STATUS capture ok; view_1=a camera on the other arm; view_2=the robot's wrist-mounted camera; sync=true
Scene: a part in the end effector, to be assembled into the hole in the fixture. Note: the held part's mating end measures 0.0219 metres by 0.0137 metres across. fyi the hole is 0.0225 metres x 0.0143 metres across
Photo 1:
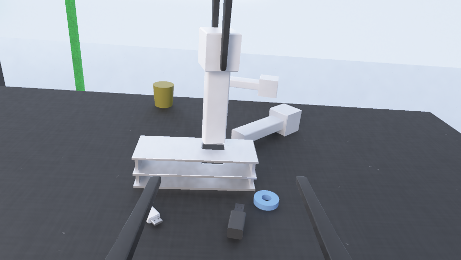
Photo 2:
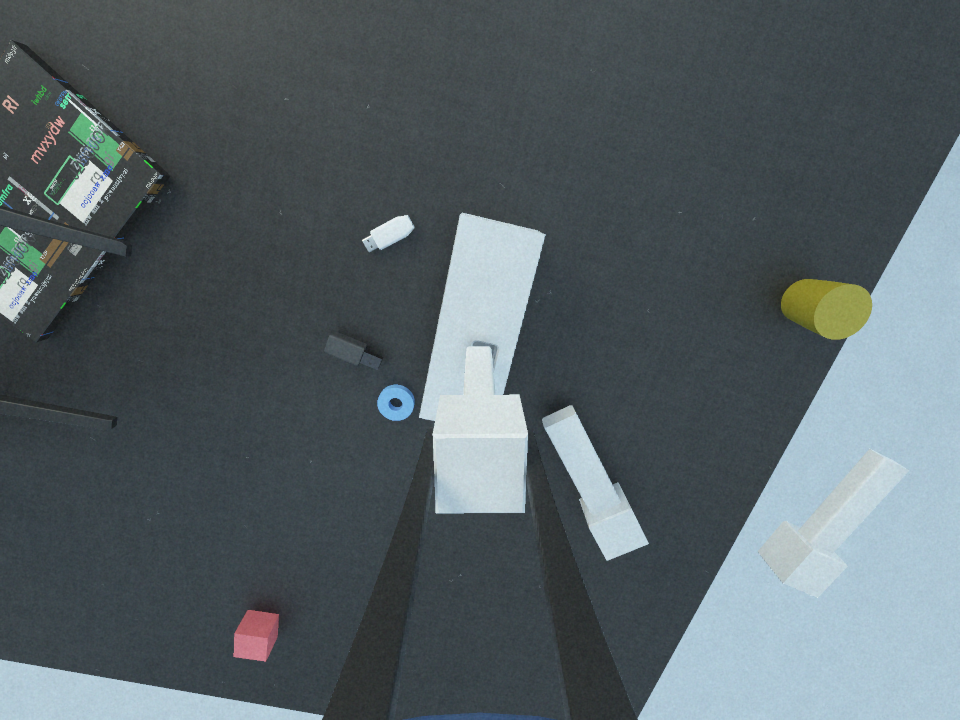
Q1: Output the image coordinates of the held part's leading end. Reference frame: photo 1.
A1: [213, 140]

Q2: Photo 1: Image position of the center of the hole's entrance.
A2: [213, 145]

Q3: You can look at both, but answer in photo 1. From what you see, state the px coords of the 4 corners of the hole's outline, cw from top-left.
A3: [202, 141], [224, 142], [224, 149], [202, 148]

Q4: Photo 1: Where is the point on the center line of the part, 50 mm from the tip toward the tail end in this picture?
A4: [216, 93]

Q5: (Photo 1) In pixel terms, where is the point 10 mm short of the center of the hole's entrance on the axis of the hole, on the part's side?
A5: [213, 136]

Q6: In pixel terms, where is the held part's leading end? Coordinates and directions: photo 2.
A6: [478, 365]

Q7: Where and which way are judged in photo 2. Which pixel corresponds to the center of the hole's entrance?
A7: [481, 362]

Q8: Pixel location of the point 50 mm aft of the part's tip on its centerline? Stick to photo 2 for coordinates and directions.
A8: [479, 402]

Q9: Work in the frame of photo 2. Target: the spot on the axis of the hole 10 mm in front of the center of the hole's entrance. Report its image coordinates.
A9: [481, 368]

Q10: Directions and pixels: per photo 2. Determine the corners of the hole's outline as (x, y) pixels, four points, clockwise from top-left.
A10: [473, 341], [498, 346], [489, 382], [465, 377]

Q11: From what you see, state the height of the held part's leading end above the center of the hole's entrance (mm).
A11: 6.9 mm

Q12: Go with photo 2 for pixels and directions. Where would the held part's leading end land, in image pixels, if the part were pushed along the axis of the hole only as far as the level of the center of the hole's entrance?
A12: [478, 361]

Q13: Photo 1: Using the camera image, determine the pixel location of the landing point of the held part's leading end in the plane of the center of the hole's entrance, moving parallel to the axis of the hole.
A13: [213, 146]

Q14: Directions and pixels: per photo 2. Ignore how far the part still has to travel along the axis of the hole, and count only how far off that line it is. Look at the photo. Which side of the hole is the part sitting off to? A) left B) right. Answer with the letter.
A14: A

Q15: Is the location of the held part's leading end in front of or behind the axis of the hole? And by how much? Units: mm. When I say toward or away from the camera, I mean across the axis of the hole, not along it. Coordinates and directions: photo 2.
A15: in front, 0.8 mm

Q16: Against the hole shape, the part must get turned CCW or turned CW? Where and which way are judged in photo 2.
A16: CW

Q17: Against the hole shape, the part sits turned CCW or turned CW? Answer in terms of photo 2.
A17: CCW
